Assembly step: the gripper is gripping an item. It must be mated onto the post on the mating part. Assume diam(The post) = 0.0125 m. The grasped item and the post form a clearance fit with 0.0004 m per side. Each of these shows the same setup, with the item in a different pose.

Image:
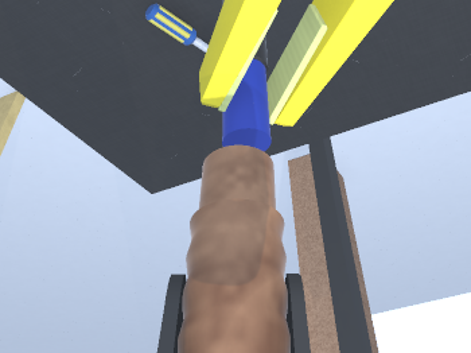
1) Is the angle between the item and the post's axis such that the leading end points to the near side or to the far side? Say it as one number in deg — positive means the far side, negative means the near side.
3.8
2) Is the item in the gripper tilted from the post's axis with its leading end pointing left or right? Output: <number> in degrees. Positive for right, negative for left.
1.8
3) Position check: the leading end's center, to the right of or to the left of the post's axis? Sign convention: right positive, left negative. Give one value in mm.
-2.1
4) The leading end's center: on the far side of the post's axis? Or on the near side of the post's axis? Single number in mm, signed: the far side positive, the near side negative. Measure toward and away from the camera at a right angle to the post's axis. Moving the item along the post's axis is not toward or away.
-3.5

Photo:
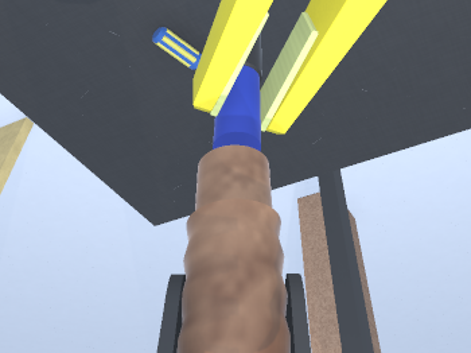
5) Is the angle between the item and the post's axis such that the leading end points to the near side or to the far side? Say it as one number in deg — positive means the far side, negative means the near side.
0.0
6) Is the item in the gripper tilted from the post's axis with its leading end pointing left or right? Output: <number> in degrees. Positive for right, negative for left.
-2.0
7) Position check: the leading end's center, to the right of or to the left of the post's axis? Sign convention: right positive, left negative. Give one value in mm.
-0.7
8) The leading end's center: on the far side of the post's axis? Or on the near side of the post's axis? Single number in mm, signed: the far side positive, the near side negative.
-4.8

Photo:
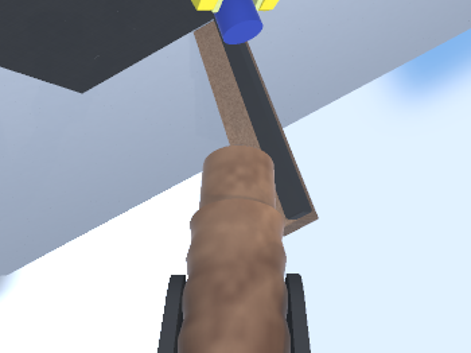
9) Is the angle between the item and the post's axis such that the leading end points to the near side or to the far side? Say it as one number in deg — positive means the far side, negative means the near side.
22.5
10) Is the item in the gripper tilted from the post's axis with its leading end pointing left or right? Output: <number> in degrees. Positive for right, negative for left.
16.2
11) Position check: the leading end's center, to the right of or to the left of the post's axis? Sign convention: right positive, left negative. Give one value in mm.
-13.0
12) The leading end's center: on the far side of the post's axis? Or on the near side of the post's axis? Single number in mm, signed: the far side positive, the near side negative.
-5.7

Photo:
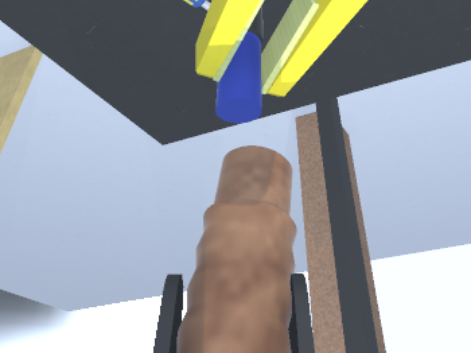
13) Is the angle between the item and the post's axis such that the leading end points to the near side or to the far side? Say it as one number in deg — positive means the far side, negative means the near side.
9.0
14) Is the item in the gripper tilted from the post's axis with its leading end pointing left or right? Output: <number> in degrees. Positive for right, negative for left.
7.7
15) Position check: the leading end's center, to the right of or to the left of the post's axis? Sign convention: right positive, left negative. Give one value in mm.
4.8
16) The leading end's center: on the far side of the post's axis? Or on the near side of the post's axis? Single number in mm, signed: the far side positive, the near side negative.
-3.9

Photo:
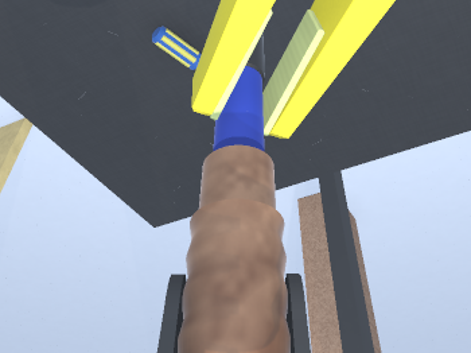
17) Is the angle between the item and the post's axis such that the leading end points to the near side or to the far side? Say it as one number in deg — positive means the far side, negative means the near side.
0.0
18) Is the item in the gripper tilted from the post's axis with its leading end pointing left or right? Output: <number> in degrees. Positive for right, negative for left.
0.0
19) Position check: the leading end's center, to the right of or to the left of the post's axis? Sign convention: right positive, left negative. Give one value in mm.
0.0
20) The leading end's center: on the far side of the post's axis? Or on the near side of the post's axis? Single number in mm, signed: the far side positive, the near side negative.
0.0

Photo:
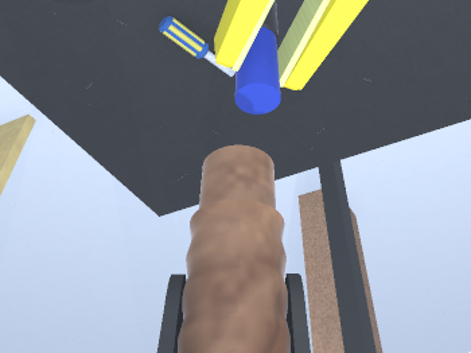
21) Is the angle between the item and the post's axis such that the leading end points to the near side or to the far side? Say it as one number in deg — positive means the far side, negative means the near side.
0.0
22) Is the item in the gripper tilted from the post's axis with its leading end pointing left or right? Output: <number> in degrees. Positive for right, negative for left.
0.0
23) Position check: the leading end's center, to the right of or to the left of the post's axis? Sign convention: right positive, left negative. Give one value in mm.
-4.9
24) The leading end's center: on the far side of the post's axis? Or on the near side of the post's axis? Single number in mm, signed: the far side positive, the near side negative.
0.3
